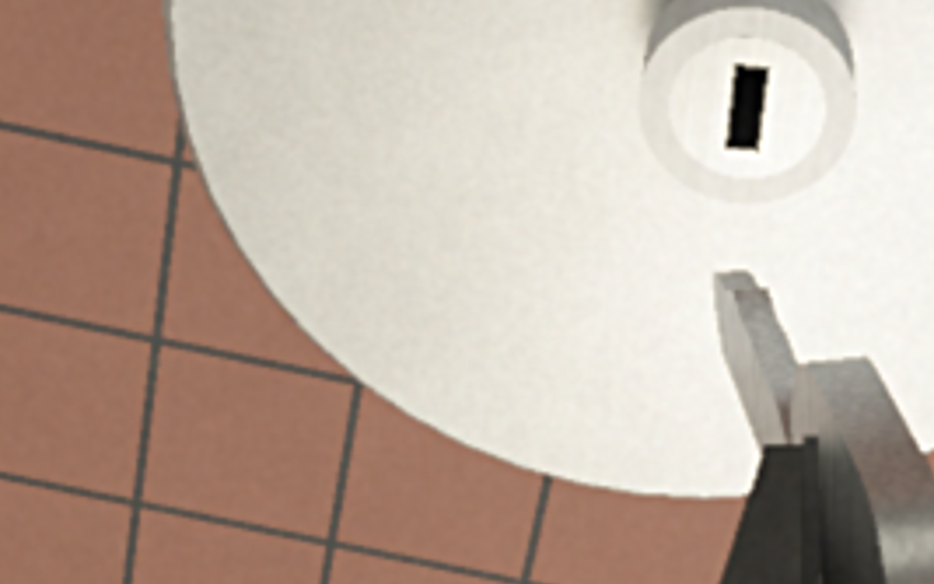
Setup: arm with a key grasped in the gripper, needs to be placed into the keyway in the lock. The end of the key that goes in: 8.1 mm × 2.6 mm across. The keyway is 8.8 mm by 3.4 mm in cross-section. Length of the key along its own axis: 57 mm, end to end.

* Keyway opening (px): (747, 108)
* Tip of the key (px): (729, 284)
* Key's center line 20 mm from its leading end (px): (780, 406)
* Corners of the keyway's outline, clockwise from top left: (733, 62), (770, 66), (760, 153), (723, 149)
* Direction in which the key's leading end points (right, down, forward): [-0.14, -0.26, 0.96]
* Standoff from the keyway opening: 30 mm
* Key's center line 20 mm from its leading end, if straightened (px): (720, 444)
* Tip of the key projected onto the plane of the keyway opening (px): (739, 107)
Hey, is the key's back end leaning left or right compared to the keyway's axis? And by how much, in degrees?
11° right
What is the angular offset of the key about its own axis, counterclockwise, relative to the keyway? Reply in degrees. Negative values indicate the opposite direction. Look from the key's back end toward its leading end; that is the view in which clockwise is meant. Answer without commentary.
7
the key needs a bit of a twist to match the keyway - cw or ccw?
cw
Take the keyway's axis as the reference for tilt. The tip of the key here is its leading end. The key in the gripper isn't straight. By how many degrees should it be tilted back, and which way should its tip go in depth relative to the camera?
8°, tip toward the camera
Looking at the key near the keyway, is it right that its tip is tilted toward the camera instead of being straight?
No
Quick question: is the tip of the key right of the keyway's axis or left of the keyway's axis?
Left
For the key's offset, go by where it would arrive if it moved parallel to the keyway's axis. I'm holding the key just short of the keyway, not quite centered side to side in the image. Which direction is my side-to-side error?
Leftward.
